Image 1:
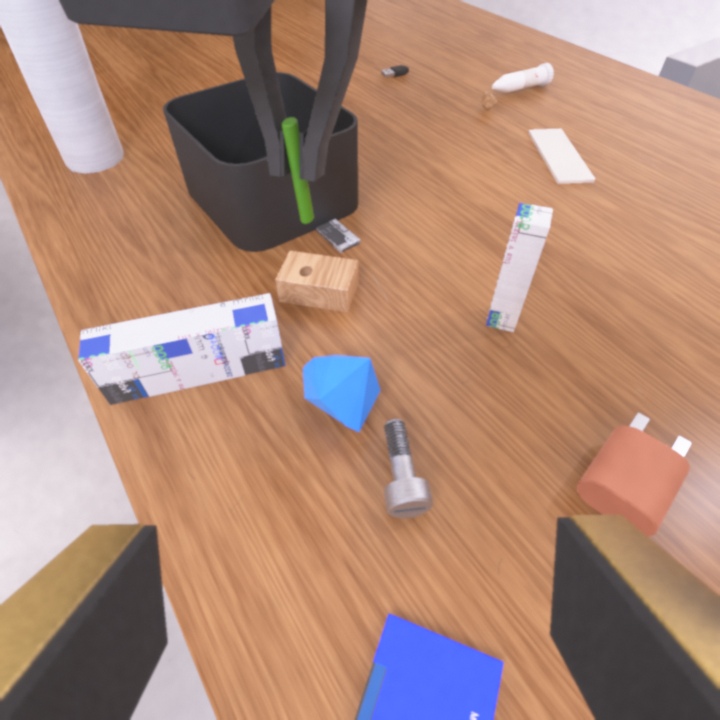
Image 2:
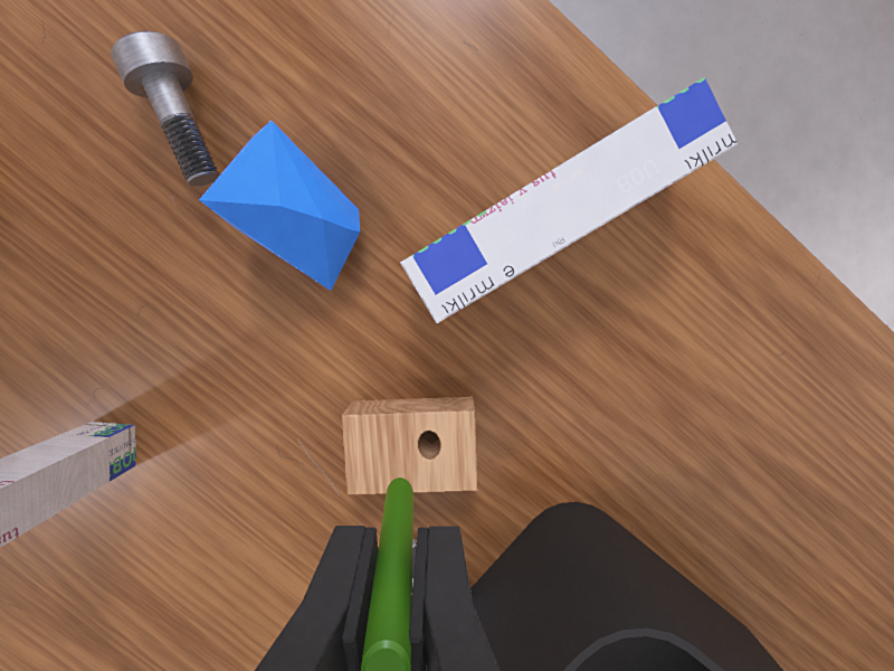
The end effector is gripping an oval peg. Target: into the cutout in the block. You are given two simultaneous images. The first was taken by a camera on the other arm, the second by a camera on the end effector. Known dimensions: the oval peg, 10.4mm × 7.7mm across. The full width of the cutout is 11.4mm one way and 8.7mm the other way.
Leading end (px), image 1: (307,219)
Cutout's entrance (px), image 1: (305,270)
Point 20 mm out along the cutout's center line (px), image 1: (303,247)
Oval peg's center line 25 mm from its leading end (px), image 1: (300,181)
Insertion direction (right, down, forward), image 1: [0.01, 0.63, 0.77]
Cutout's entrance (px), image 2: (429,445)
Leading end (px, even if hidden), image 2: (399,494)
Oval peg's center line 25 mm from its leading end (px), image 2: (395,545)
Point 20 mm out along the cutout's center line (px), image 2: (426,467)
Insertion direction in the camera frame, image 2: [0.01, -0.13, 0.99]
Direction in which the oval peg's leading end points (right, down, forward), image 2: [-0.06, -0.12, 0.99]
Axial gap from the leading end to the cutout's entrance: 43.8 mm
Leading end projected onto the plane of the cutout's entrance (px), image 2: (412,439)
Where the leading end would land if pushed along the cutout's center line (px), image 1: (313,274)

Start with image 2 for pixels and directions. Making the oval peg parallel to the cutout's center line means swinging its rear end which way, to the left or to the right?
Left

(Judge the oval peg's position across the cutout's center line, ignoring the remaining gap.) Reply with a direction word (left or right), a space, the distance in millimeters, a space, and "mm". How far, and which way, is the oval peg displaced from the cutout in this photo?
left 6.5 mm

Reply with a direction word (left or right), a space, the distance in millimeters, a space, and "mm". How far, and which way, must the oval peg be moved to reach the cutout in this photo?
right 6.5 mm

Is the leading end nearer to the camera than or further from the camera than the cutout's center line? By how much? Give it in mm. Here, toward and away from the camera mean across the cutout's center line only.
1.4 mm nearer

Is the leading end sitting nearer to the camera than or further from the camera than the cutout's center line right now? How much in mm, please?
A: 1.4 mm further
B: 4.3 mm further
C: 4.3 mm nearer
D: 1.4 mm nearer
D

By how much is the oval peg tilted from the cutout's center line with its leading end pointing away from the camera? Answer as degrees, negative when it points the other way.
+1

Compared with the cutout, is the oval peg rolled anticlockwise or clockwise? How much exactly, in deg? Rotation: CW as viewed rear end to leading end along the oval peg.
2 deg clockwise

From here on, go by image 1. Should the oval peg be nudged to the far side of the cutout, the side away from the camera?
Yes
